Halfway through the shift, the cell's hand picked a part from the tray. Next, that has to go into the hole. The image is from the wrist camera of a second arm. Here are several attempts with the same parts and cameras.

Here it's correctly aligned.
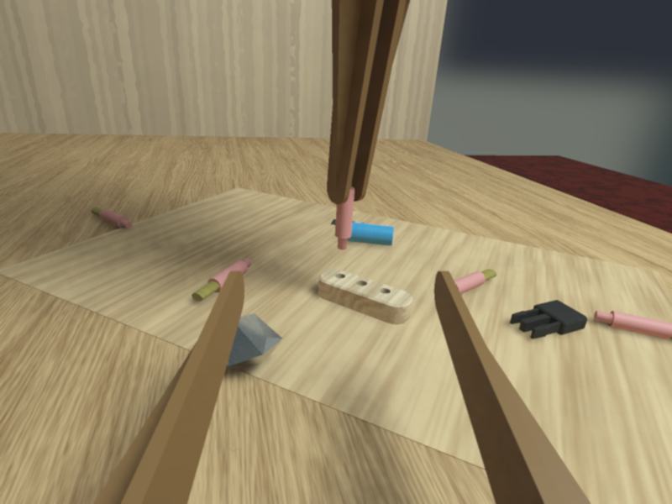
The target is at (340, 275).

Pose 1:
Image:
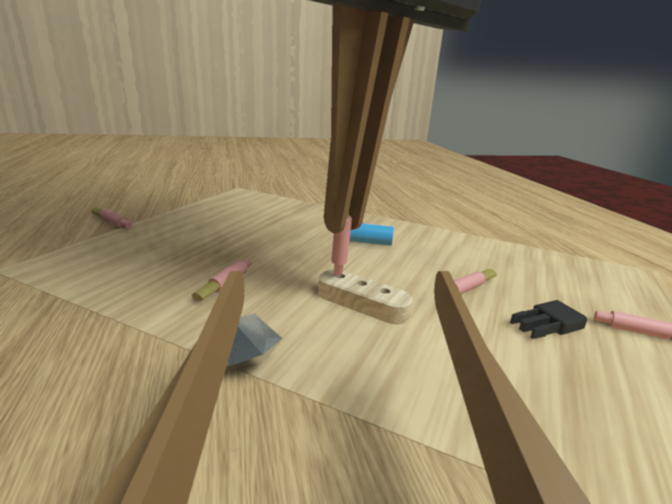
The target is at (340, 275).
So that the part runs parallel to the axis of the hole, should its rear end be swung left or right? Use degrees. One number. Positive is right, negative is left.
-1.2
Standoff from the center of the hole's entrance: 3 mm

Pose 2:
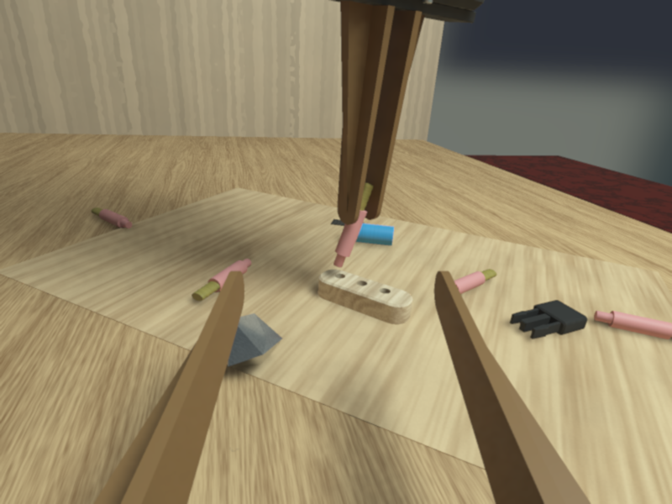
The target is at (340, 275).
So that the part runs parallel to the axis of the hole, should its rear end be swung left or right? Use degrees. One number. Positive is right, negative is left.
-16.6
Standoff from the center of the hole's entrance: 8 mm

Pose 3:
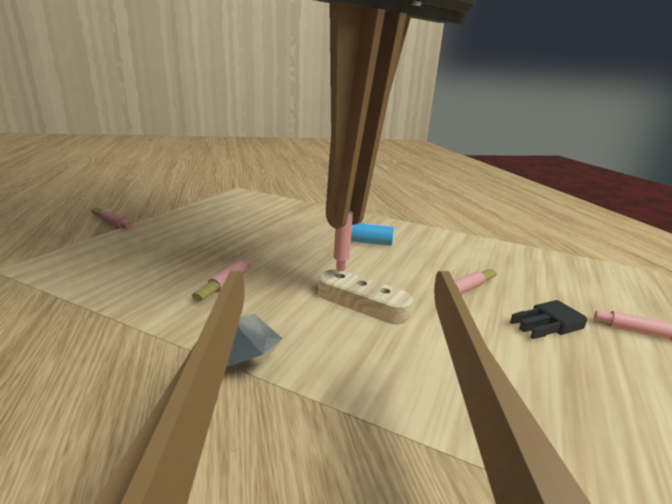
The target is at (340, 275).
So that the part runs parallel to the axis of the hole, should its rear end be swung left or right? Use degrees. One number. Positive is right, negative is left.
0.0
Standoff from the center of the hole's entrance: 5 mm

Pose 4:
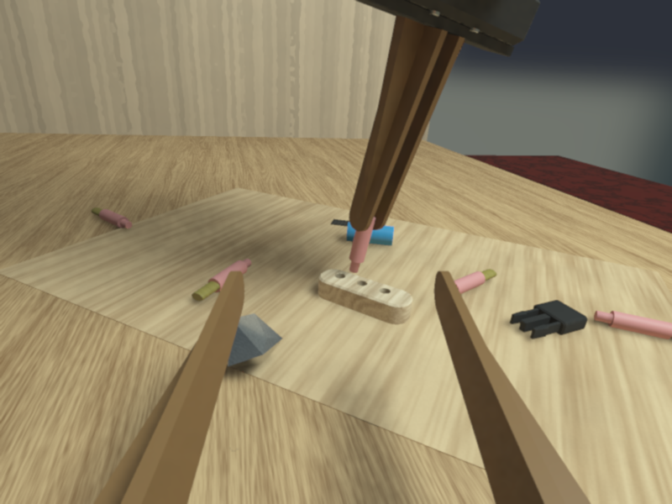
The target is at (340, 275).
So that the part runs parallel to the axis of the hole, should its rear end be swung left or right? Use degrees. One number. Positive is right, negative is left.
-8.8
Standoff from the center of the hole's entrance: 2 mm

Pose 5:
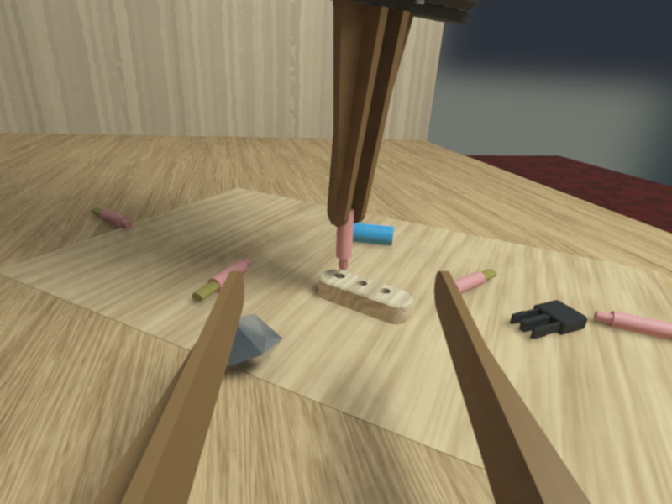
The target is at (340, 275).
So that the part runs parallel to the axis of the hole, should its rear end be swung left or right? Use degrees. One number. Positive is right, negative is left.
1.5
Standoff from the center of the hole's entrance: 6 mm

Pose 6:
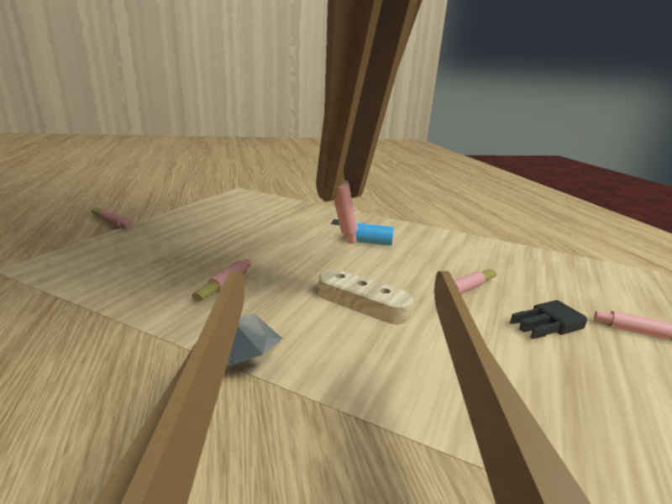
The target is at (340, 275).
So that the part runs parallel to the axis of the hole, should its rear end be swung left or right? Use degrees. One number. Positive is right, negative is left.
14.1
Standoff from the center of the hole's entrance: 29 mm
